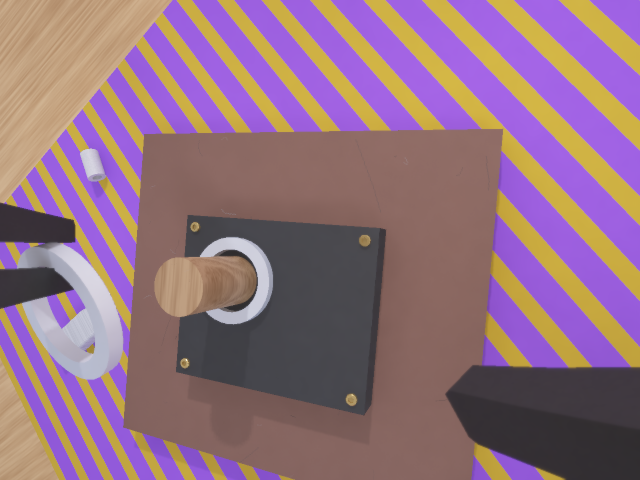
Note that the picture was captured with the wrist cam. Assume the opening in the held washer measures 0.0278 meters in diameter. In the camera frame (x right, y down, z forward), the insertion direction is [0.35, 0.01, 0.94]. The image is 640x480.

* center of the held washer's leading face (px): (76, 308)
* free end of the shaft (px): (178, 287)
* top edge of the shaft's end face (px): (174, 257)
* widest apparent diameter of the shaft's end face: 59 px
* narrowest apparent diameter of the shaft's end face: 48 px
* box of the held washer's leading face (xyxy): [33, 241, 124, 370]
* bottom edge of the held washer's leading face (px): (103, 370)
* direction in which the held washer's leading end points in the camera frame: [0.49, -0.31, 0.81]
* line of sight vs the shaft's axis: 39°
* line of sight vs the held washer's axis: 65°
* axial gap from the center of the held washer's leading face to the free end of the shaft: 41 mm
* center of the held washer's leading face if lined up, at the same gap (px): (78, 299)
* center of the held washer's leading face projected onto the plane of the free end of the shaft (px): (175, 294)
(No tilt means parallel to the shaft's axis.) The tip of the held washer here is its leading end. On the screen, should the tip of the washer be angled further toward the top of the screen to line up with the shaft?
No
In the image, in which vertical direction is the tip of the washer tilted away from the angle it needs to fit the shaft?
Up
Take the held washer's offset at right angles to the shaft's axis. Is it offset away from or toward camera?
Away
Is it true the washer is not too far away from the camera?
No
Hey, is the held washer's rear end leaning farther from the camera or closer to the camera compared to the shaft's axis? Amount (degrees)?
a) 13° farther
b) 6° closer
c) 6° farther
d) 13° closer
a
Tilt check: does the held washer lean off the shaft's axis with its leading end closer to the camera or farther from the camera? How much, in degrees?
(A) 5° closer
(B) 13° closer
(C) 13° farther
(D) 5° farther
B
